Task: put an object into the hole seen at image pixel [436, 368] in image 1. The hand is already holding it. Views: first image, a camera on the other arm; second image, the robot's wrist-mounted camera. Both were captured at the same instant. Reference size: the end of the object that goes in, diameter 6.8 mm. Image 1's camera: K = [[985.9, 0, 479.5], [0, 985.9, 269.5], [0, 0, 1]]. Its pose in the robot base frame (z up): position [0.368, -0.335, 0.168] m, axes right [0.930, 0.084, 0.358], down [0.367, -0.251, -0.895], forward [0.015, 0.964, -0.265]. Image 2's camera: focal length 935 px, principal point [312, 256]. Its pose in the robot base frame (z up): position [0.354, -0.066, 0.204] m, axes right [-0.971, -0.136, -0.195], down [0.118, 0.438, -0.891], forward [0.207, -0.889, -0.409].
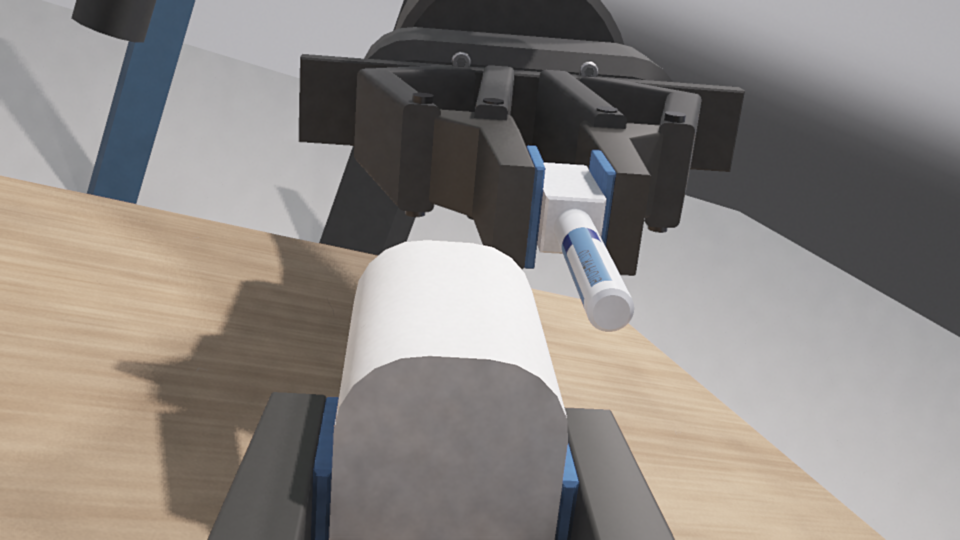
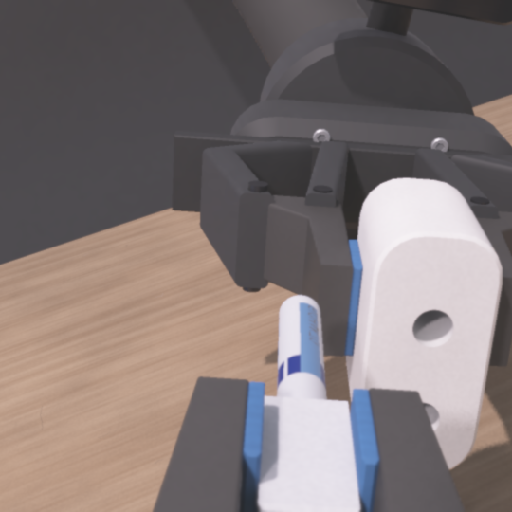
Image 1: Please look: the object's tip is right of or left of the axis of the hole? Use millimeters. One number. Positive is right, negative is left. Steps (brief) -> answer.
Leading end at [611, 312], hole at [436, 368]
Gap along the axis ≈ 9.3 mm
Pushed straight in, it lands at [624, 340]
Its miss has a component of 188.6 px right
Scale that way ≈ 7.52 px/mm
Offset = 188.6 / 7.52 = 25.1 mm
Answer: 25.1
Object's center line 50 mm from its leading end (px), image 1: [563, 205]
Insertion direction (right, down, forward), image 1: [0.06, 0.36, -0.93]
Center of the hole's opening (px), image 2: [433, 328]
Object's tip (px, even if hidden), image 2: [299, 312]
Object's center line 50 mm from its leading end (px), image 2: [303, 489]
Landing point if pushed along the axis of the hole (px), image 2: [299, 290]
